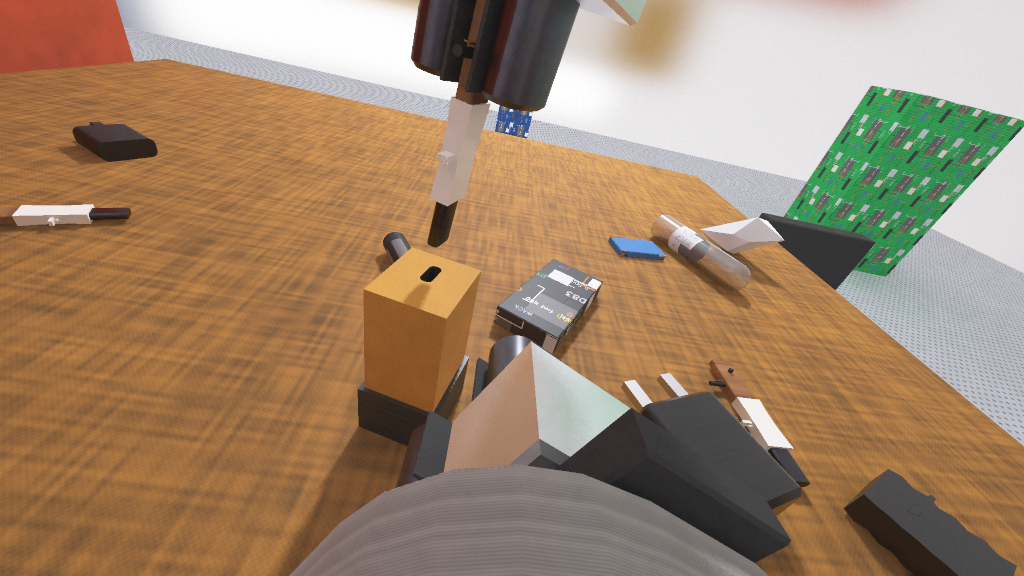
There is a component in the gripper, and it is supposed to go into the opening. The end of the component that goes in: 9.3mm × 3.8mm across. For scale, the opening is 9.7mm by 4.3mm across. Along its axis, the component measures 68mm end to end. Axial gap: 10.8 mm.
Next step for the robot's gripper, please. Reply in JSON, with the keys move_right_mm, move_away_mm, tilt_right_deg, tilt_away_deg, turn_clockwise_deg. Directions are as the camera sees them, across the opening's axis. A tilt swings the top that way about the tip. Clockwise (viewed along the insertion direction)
{"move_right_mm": -0.9, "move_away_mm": -2.5, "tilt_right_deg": -6, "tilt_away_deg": 0, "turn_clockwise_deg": -3}
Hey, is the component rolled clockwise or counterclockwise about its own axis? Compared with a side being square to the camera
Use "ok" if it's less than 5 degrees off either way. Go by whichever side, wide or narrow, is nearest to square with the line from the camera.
clockwise
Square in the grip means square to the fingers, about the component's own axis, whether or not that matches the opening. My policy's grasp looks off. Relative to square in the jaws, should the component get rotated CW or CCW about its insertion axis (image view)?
CW
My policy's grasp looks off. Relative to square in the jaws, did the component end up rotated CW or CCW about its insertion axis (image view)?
CCW
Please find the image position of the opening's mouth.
(430, 273)
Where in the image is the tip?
(437, 241)
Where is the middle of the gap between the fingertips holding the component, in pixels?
(477, 88)
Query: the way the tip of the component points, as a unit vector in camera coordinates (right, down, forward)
[-0.31, 0.79, 0.53]
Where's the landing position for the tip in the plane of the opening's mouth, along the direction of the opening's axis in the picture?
(434, 269)
